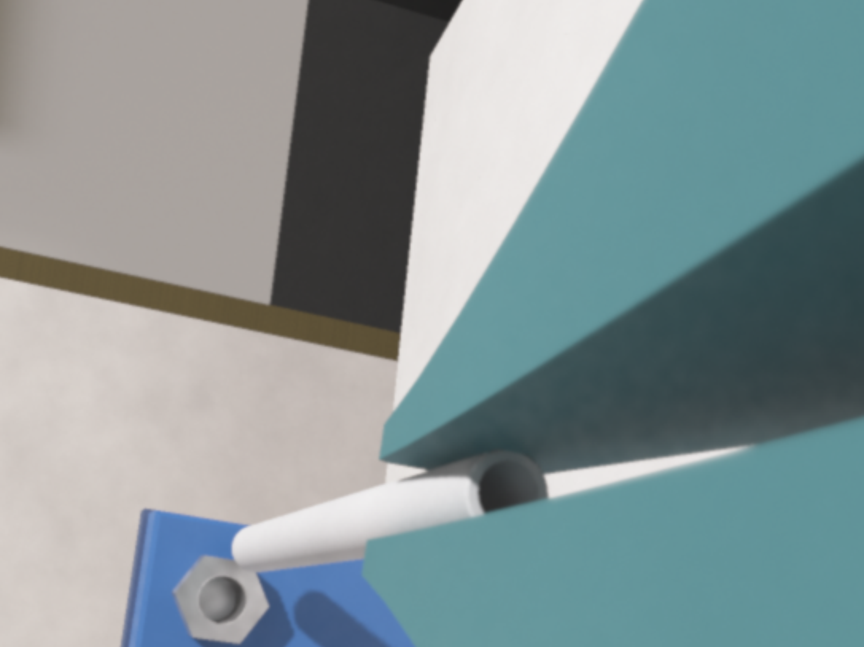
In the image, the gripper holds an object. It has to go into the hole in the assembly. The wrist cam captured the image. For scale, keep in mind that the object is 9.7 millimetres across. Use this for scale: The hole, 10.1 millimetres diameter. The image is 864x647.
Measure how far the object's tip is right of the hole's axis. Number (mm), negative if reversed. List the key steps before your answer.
Tip at [255, 549], hole at [222, 599]
Gap along the axis ≈ 8.6 mm
Pushed straight in, it lands at [248, 549]
Its miss has a component of 26.2 px right
Scale that way ≈ 4.68 px/mm
Offset = 26.2 / 4.68 = 5.6 mm
Answer: 5.6
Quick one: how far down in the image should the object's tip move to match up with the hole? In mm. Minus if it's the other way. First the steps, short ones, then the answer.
Tip at [255, 549], hole at [222, 599]
Gap along the axis ≈ 8.6 mm
Pushed straight in, it lands at [248, 549]
Its miss has a component of 50.0 px up in the image
Scale that way ≈ 4.7 px/mm
Offset = 50.0 / 4.7 = 10.6 mm
Answer: 10.6
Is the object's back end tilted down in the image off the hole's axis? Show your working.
Tip at [255, 549]
50 mm back along its center line: [321, 534]
If it were straight, that would be at [306, 544]
The difference has a component of 9.7 px up in the image
At about 6.08 px/mm, that's 9.7 / 6.08 = 1.6 mm
Its back end leans asin(1.6 / 50) = 2° that way, so its tip points down in the image
Answer: no
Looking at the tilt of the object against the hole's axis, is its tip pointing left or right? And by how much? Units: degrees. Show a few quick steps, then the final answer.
Tip at [255, 549]
50 mm back along its center line: [321, 534]
If it were straight, that would be at [306, 544]
The difference has a component of 14.7 px right
At about 5.95 px/mm, that's 14.7 / 5.95 = 2.5 mm
Its back end leans asin(2.5 / 50) = 3° that way, so its tip points left
Answer: left, 3°
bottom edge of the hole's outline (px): [222, 623]
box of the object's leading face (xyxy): [232, 525, 278, 572]
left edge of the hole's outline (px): [198, 600]
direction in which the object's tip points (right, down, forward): [-0.31, 0.01, 0.95]
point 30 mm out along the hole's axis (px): [245, 604]
